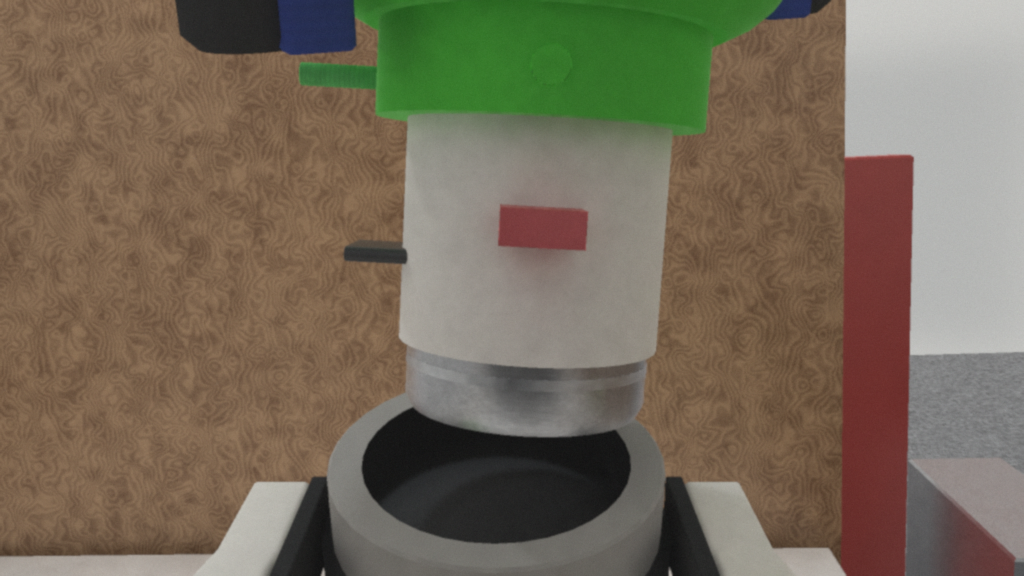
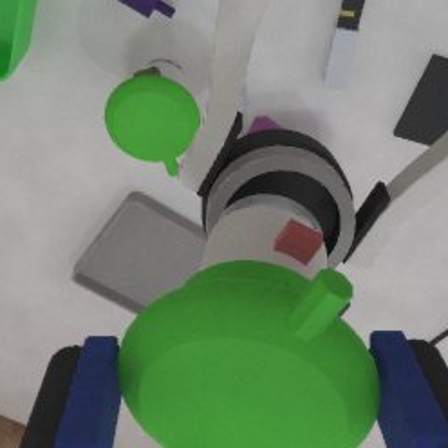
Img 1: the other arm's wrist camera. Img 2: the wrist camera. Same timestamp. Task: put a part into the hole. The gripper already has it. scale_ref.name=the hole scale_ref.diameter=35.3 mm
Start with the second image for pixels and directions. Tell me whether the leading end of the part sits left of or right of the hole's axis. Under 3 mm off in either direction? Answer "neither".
left
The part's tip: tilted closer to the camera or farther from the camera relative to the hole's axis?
closer
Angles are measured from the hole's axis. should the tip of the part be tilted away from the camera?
yes
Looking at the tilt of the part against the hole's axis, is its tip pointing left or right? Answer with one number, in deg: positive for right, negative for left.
13
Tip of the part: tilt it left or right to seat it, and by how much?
Left by 13°
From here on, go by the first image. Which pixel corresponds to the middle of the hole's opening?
(496,456)
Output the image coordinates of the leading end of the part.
(523,403)
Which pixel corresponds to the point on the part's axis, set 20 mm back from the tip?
(532,251)
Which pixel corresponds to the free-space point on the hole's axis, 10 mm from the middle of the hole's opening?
(496,389)
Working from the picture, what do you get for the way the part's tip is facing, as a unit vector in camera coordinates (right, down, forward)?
[-0.05, 0.99, 0.13]
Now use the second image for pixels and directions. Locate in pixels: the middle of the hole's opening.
(280,226)
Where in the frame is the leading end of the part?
(268,236)
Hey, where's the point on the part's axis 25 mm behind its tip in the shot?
(259,295)
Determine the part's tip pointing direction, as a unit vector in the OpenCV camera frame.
[0.18, -0.54, 0.82]
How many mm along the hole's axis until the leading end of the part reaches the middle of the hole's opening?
7 mm
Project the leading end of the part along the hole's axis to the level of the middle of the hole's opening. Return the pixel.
(266,227)
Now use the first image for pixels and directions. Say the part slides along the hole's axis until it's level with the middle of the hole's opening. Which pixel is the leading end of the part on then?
(523,447)
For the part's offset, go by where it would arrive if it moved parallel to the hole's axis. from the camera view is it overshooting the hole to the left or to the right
to the right
